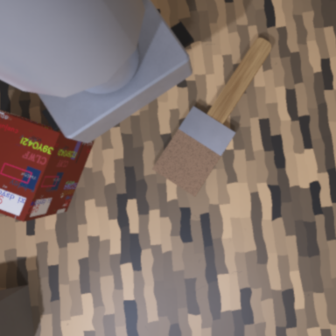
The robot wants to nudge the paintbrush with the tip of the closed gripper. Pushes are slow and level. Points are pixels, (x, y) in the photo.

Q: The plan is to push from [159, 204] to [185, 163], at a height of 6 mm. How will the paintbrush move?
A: It slides along with almost no turn.
